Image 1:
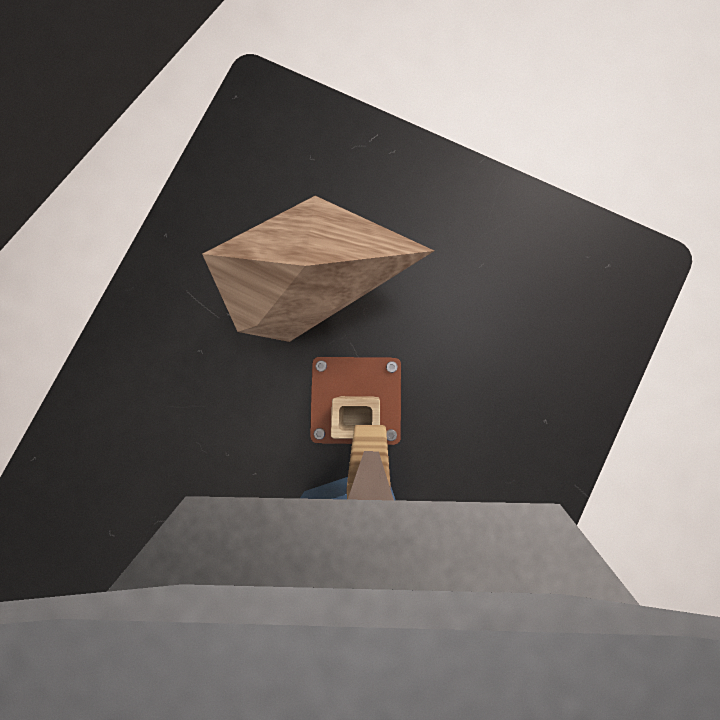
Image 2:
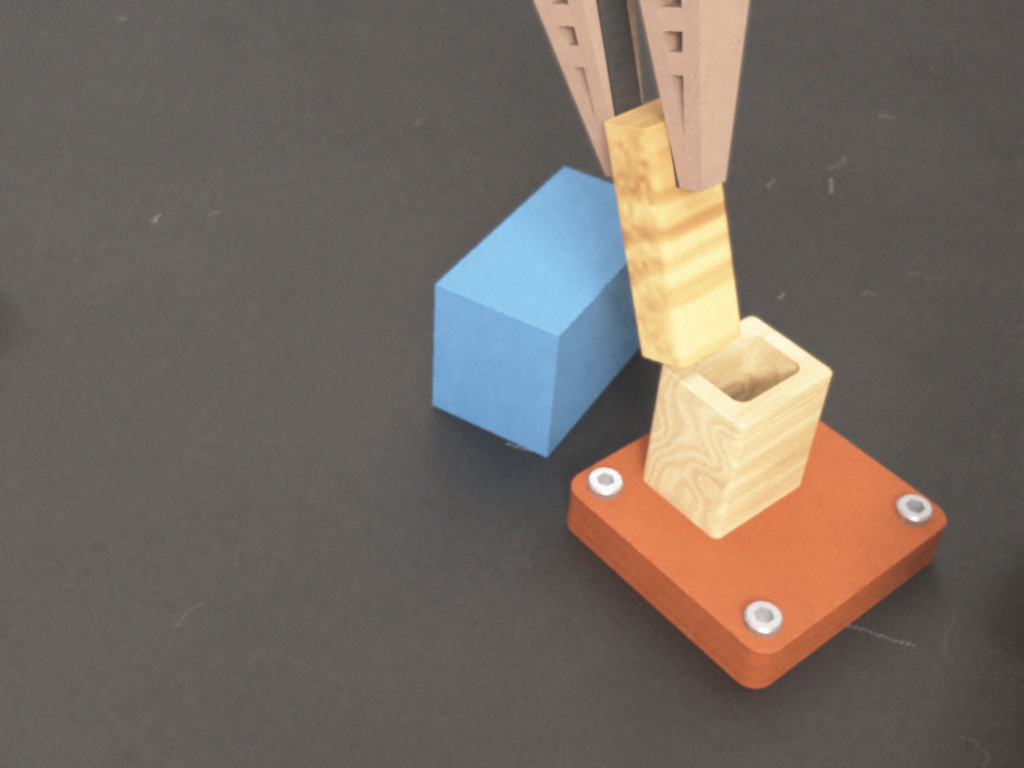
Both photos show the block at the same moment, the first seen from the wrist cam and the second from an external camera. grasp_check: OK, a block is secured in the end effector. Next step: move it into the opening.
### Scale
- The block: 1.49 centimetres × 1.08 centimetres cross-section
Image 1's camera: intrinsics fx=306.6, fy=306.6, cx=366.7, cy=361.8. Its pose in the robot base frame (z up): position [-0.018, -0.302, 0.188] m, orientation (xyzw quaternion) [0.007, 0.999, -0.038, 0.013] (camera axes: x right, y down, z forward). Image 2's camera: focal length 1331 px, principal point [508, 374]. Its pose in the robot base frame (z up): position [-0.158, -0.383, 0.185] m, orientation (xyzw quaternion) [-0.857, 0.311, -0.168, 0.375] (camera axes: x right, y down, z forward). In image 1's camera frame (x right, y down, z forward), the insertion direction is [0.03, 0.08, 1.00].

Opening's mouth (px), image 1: [355, 418]
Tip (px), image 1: [369, 435]
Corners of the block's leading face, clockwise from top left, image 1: [353, 424], [386, 425], [385, 445], [354, 445]
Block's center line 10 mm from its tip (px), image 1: [369, 447]
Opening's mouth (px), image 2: [747, 367]
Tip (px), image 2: [691, 344]
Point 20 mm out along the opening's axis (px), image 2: [769, 274]
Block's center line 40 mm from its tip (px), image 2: [658, 115]
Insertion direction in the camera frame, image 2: [-0.05, 0.75, 0.66]
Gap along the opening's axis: 3.8 mm
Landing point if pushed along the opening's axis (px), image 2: [688, 361]
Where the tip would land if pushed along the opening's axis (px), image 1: [370, 433]
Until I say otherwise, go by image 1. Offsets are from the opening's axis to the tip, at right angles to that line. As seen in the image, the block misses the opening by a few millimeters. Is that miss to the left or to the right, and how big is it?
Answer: To the right, 7.0 mm
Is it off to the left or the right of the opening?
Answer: right
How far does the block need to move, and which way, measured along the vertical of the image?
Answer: 7.3 mm toward the top
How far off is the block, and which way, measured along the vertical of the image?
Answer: 7.3 mm toward the bottom
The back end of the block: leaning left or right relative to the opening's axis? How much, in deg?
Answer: 0 degrees
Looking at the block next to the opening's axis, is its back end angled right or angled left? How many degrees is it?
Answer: 0 degrees
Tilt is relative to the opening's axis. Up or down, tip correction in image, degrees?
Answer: Down 21°
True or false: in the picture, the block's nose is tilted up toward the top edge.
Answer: True
